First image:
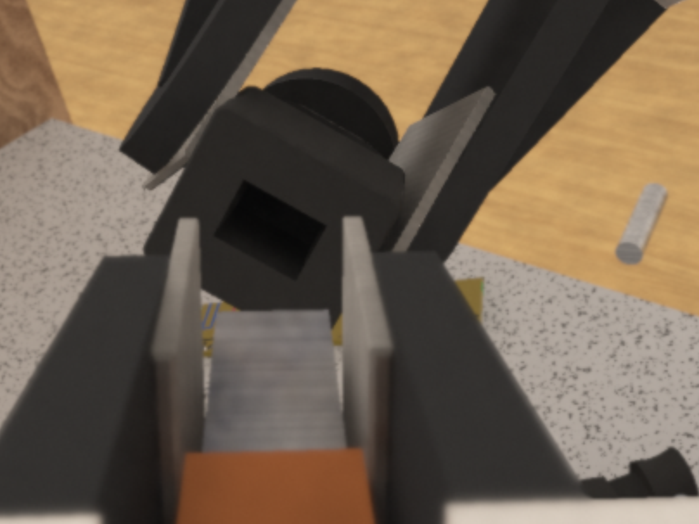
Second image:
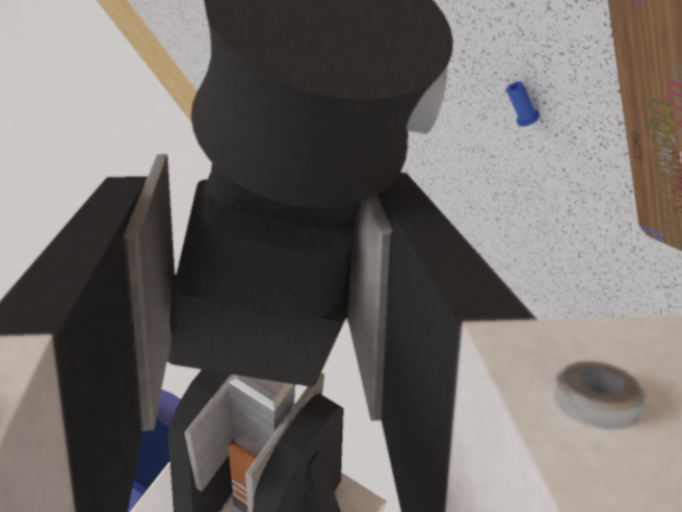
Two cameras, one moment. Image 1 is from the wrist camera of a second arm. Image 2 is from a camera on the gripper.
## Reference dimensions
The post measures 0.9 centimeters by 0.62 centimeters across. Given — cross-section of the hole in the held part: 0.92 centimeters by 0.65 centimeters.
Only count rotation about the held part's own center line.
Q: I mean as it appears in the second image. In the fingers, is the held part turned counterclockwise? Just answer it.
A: no
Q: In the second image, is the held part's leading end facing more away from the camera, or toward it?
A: away
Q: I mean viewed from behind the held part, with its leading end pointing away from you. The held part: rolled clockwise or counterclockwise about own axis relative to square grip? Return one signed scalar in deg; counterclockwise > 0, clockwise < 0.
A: -8
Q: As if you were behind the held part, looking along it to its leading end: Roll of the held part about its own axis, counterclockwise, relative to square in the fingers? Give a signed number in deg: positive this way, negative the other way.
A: -8
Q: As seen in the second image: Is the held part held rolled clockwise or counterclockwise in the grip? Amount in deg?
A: 8° clockwise
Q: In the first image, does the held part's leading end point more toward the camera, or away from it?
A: toward
